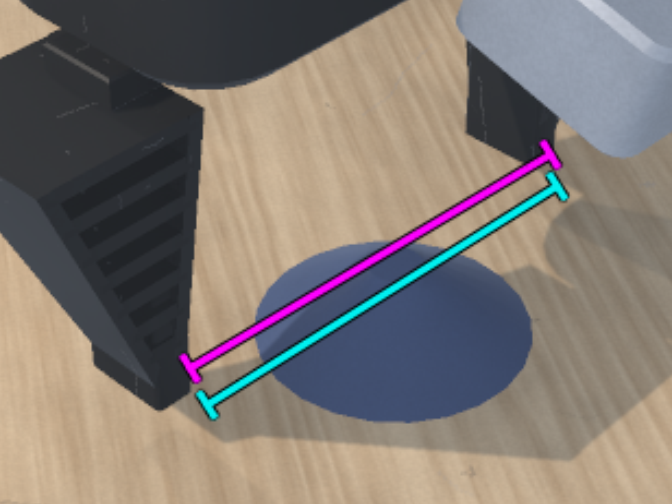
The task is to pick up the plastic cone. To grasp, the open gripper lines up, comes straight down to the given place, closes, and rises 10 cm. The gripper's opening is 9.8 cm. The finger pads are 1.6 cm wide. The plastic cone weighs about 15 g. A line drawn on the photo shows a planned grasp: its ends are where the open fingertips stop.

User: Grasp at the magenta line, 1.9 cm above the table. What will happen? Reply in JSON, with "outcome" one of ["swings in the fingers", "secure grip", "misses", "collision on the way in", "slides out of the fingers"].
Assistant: {"outcome": "misses"}
